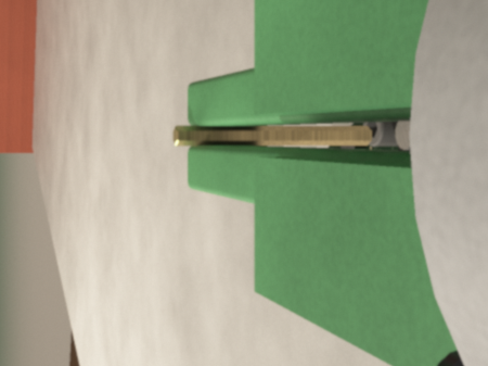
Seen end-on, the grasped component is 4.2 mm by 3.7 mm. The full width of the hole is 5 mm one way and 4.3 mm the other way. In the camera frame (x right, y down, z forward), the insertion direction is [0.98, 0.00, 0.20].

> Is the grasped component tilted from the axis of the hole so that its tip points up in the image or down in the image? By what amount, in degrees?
0 degrees
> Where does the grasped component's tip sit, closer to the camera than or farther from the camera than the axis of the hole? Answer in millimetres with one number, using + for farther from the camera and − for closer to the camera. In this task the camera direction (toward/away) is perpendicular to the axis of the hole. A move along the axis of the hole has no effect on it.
-6.2
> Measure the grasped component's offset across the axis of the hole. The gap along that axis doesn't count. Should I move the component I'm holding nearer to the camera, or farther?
I should move it farther.
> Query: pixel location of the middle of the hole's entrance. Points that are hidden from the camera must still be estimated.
(371, 128)
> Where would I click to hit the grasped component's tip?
(368, 135)
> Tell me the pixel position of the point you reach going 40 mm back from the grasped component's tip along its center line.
(194, 135)
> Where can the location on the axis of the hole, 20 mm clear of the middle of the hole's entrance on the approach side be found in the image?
(290, 127)
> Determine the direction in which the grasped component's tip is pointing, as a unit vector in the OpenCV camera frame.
[0.98, 0.00, 0.20]
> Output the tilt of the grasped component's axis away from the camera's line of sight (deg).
60 degrees
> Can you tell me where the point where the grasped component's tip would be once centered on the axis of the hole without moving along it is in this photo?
(354, 127)
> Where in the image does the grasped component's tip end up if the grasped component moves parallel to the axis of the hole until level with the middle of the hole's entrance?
(386, 135)
